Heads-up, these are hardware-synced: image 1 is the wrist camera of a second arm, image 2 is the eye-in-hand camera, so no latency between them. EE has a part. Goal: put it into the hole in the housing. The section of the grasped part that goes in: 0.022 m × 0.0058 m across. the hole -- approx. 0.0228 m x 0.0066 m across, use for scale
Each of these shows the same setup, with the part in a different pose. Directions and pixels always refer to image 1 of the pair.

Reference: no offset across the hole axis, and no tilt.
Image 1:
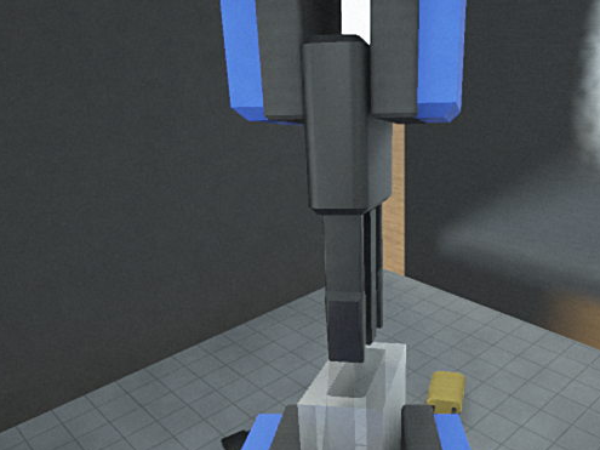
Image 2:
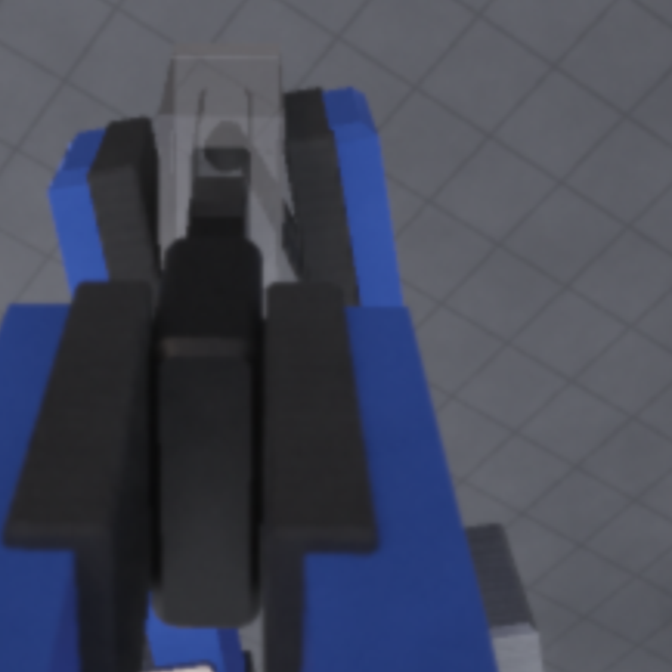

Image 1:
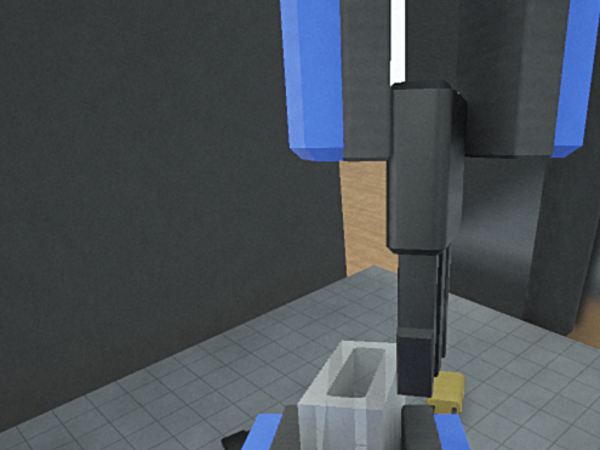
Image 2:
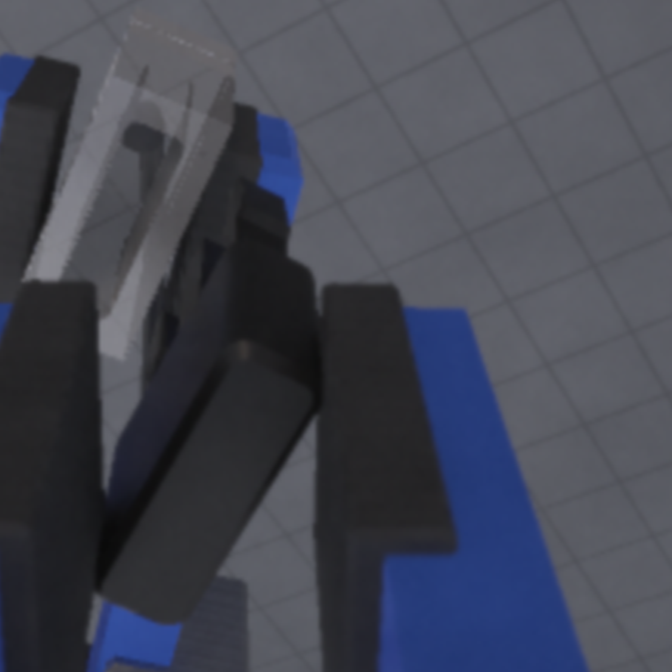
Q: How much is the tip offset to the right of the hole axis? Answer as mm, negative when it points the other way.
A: 12
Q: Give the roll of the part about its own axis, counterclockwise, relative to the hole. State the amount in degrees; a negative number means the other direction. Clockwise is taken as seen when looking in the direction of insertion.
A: -3.6
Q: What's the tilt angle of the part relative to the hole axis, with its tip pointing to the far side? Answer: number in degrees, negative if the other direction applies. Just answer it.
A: 0.0
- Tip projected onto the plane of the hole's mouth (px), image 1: [423, 373]
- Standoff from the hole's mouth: 0 mm

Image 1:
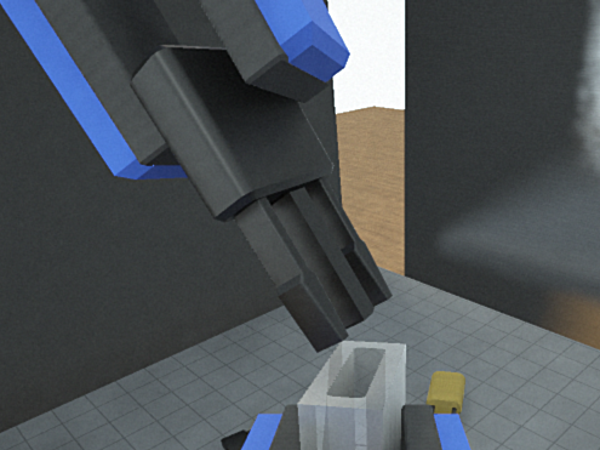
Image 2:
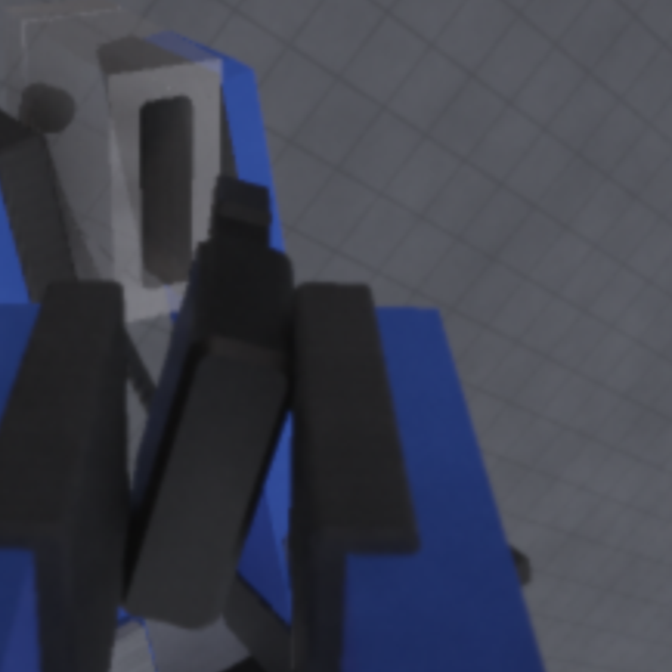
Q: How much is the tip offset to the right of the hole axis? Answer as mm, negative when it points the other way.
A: 0
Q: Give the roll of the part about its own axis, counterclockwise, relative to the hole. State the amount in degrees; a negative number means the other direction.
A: -15.5
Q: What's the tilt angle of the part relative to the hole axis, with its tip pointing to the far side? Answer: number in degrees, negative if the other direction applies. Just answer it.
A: -9.1
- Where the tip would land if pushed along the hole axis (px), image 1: [358, 380]
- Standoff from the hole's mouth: 11 mm
